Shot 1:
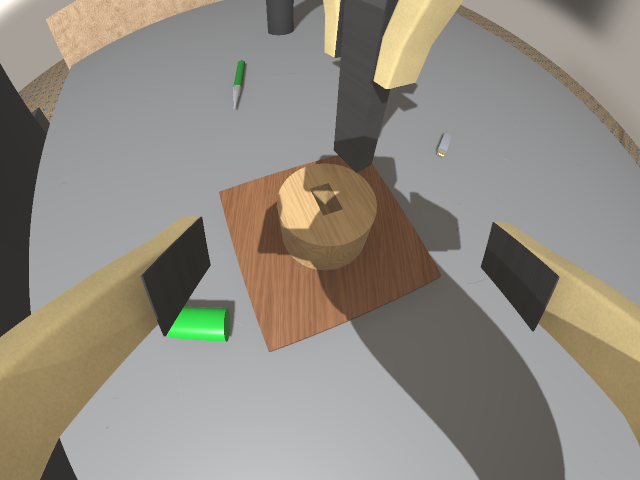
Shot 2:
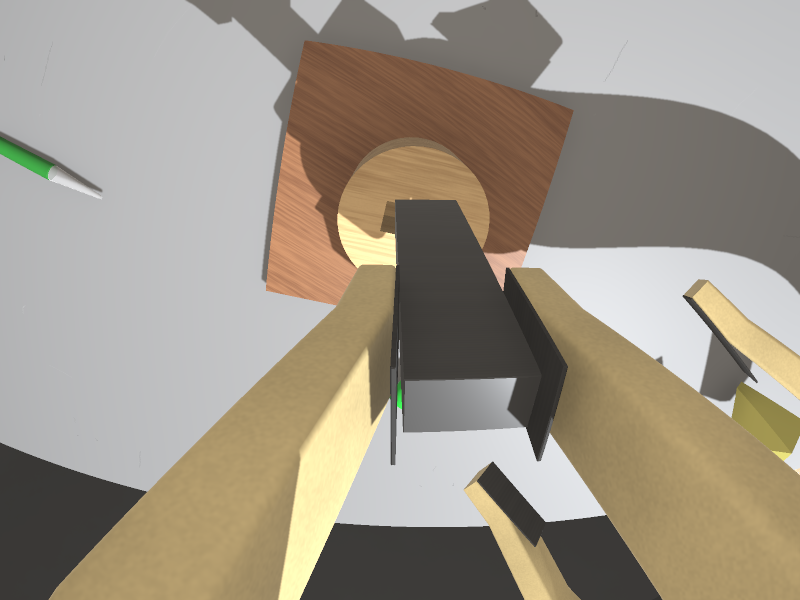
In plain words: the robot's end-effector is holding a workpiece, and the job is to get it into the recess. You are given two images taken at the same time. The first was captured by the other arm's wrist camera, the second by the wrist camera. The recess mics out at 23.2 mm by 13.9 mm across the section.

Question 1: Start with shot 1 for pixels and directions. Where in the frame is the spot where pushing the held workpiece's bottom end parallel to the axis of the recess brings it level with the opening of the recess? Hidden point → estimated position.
(345, 193)

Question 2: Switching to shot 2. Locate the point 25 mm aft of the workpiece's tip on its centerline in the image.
(432, 243)

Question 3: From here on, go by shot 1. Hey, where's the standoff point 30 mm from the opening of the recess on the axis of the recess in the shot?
(329, 168)

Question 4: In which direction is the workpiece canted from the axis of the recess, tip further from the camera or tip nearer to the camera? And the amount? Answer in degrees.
2° further

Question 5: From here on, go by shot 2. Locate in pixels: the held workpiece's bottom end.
(425, 215)

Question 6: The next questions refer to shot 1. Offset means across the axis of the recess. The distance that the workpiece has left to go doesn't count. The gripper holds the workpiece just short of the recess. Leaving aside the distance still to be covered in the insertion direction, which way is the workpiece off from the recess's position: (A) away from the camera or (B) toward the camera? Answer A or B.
A

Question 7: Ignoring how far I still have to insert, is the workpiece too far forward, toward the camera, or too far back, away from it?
It's too far back.

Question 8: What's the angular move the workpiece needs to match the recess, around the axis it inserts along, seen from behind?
13 degrees clockwise

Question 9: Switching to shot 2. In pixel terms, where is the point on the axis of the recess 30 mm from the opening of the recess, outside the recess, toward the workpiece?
(412, 245)

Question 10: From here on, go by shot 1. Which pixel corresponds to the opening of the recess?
(326, 198)

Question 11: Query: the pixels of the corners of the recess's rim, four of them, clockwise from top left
(309, 188), (328, 182), (343, 209), (323, 215)

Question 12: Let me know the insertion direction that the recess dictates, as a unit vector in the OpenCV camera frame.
[-0.04, 0.45, 0.89]

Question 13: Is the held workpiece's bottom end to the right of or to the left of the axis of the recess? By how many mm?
12 mm right

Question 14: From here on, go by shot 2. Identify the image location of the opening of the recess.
(409, 221)

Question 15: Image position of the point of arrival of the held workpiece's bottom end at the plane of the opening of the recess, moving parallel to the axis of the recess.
(420, 192)

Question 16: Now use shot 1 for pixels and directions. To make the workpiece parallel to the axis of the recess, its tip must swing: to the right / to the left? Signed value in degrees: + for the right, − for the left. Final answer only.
-1

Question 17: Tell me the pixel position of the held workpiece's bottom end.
(352, 157)

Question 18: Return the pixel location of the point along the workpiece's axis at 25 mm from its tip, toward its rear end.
(357, 125)

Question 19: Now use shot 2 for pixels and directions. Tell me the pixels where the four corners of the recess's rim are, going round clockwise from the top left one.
(387, 200), (440, 212), (431, 242), (379, 231)
